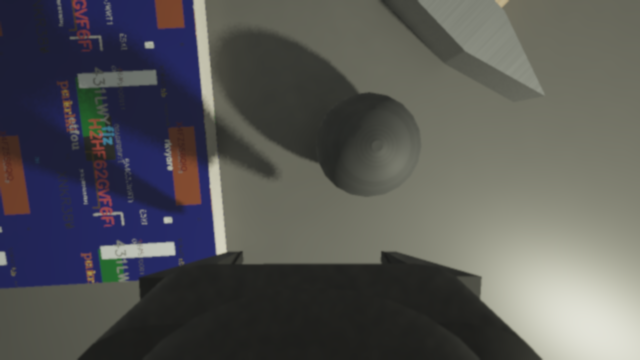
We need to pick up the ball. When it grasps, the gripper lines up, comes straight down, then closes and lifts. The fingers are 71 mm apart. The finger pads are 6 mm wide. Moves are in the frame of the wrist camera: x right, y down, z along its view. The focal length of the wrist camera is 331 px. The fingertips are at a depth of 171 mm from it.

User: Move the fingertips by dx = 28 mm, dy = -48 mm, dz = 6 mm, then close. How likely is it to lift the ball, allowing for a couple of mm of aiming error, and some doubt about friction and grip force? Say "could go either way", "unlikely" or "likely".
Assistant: likely

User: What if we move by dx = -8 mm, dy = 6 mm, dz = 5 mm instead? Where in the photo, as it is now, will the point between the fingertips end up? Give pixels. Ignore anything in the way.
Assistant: [297, 265]

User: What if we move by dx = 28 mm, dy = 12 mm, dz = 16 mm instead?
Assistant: [363, 271]

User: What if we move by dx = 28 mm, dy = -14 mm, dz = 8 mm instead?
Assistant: [363, 226]
